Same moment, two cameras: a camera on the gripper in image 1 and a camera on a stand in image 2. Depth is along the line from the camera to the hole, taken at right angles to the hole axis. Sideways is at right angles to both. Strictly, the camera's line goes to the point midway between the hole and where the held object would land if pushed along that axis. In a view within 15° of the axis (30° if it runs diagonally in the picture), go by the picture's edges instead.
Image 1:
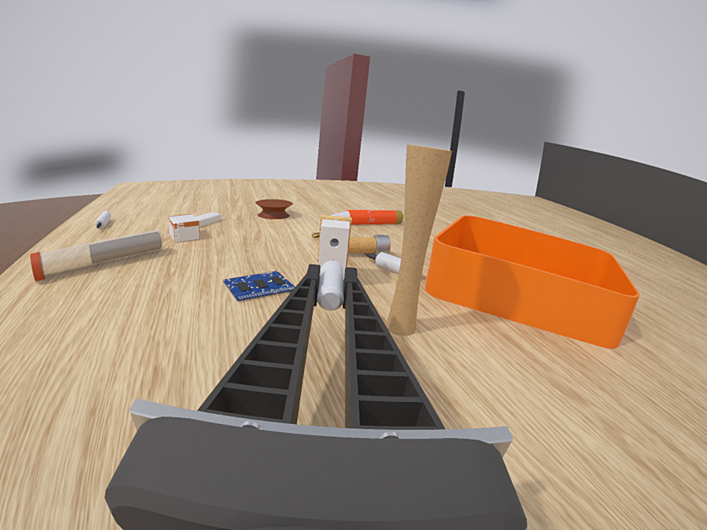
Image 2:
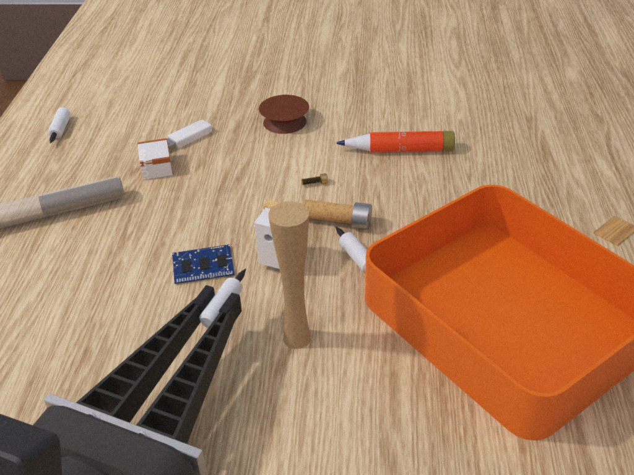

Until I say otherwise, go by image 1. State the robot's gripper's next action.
It's lined up and straight, so push it straight in.
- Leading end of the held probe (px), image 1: (332, 260)
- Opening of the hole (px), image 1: (334, 243)
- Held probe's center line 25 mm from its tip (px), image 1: (331, 275)
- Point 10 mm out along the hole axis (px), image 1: (334, 247)
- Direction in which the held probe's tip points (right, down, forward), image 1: [-0.03, -0.36, 0.93]
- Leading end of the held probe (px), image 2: (245, 268)
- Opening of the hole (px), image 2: (268, 238)
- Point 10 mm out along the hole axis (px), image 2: (262, 246)
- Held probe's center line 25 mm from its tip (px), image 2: (229, 291)
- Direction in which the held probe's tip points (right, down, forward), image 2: [0.39, -0.60, 0.70]
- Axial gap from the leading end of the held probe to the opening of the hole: 36.4 mm
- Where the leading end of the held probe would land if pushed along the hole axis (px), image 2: (267, 238)
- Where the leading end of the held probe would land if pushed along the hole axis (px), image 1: (334, 242)
